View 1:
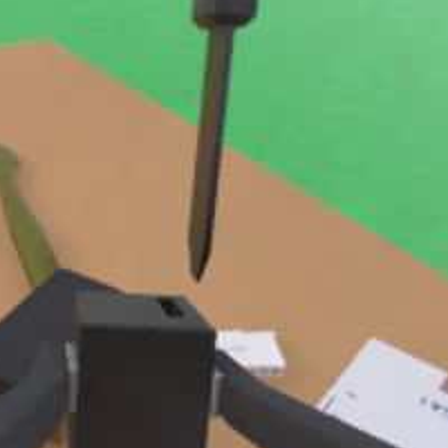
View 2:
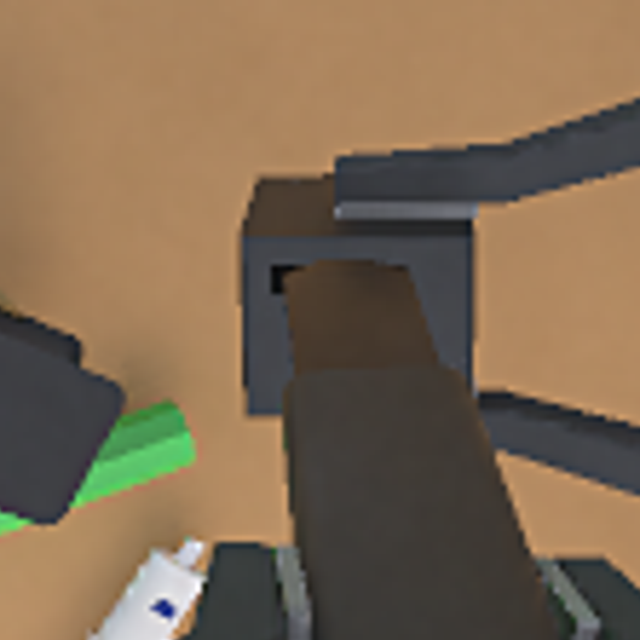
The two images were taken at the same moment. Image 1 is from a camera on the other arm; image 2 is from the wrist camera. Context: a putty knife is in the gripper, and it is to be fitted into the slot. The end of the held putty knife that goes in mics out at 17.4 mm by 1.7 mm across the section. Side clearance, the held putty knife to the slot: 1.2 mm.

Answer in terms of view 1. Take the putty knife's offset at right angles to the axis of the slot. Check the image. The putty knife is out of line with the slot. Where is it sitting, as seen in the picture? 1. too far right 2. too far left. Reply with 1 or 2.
1
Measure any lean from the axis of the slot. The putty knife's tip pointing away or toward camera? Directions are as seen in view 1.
away
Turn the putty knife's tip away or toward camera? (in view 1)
toward
